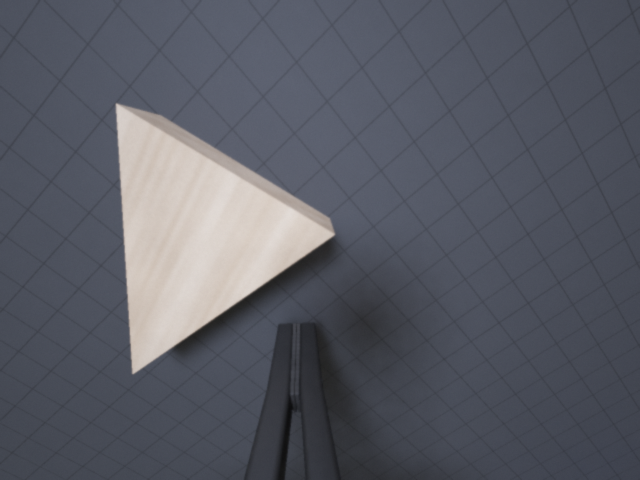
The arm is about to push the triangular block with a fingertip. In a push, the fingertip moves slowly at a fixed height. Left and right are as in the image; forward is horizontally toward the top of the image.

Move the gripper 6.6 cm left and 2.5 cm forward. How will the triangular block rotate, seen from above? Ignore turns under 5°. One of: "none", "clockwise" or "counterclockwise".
clockwise

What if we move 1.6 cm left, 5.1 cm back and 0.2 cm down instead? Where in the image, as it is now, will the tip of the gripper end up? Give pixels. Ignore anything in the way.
(269, 415)

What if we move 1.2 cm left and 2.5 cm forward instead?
(267, 284)

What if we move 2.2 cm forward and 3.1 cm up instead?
(291, 342)

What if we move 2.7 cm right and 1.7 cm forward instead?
(358, 299)
